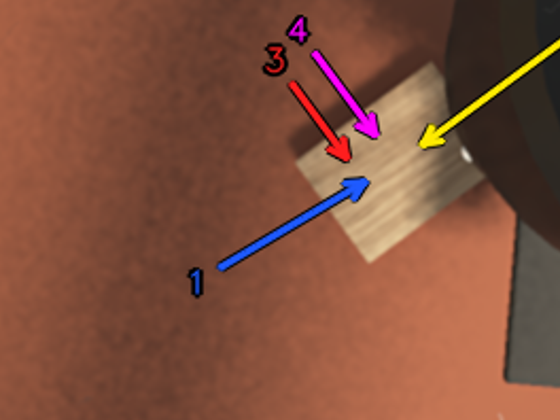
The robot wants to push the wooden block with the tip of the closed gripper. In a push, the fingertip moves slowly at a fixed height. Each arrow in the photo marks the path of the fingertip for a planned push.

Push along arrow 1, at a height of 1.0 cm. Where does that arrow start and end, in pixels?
From [221, 267] to [364, 182]

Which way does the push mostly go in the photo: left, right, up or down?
right

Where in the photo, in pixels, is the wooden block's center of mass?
[398, 161]

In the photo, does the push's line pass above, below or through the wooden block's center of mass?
Through it

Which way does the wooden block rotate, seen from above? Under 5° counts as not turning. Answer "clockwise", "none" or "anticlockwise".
none
